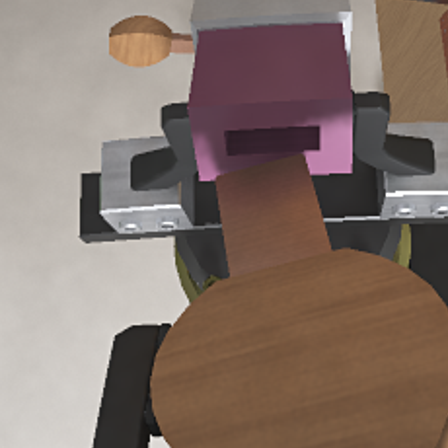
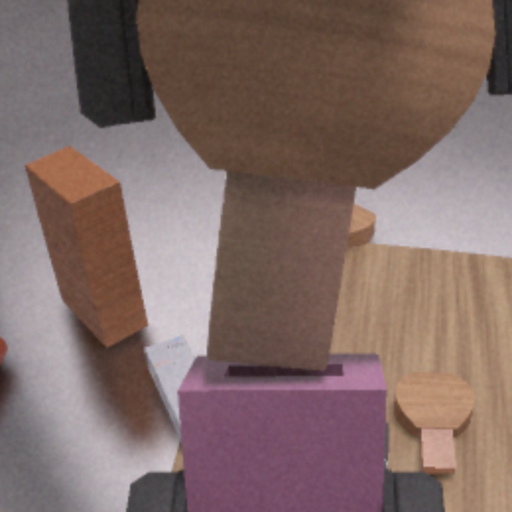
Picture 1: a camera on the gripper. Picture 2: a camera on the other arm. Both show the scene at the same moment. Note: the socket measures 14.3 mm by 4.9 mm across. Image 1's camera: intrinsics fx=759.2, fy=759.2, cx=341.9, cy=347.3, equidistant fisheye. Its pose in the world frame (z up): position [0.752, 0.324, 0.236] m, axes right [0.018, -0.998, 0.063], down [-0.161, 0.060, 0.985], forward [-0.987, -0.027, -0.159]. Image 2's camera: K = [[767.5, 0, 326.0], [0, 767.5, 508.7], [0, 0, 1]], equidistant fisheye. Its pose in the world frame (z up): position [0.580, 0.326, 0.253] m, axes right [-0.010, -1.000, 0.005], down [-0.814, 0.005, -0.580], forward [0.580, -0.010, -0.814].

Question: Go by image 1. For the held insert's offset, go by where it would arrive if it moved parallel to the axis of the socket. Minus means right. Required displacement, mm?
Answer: -1.6 mm

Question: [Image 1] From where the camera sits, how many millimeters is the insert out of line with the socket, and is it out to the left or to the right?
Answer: 1.6 mm, to the left

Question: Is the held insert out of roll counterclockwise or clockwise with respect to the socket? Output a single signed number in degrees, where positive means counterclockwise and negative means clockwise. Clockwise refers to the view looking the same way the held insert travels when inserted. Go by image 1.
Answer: 7.6

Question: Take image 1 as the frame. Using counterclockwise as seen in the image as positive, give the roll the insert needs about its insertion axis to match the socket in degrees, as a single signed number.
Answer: -7.6

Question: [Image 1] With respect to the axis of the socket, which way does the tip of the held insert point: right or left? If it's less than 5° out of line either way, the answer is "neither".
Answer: left

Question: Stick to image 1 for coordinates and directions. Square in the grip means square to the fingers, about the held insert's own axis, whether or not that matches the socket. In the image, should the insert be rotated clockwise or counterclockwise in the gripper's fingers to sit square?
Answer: clockwise

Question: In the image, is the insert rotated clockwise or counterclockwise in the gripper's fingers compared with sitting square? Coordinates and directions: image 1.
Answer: counterclockwise

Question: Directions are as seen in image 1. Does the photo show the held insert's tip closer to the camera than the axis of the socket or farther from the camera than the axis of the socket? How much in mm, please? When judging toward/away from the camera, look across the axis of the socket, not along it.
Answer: 4.5 mm farther

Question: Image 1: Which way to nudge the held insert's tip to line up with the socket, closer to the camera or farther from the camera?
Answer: closer
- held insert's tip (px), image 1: (262, 174)
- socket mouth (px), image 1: (272, 140)
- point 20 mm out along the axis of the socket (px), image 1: (272, 234)
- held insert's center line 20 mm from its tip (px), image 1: (283, 270)
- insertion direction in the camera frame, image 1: [-0.06, -0.81, 0.59]
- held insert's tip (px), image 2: (265, 359)
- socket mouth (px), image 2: (284, 370)
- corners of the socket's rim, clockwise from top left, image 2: (228, 365), (342, 364), (343, 376), (223, 377)
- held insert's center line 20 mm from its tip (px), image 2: (288, 188)
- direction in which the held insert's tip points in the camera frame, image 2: [-0.15, 0.87, 0.47]
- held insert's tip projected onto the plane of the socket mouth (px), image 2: (266, 381)
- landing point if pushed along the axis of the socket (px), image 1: (262, 163)
